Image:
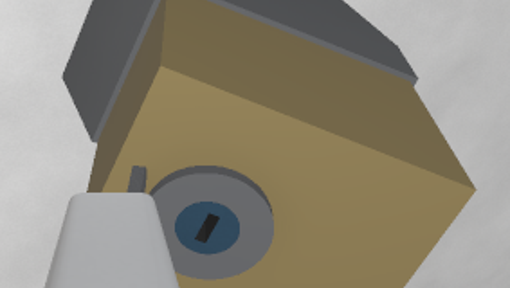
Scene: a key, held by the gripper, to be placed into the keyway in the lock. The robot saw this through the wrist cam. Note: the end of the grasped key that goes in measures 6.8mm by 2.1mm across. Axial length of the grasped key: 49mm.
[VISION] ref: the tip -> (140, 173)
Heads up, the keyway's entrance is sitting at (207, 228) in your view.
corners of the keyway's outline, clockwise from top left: (208, 212), (220, 217), (205, 243), (194, 239)
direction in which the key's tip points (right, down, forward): [0.15, -0.37, 0.92]
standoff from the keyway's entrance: 10.3 mm
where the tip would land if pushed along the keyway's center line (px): (144, 141)
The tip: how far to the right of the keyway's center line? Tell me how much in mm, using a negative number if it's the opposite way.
-12.6
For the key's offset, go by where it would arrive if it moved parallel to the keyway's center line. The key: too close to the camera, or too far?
Too close
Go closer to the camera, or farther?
Farther.
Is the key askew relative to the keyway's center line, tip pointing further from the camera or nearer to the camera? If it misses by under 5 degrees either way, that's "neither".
neither
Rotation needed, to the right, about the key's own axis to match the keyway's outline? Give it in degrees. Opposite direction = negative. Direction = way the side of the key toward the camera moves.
21.2
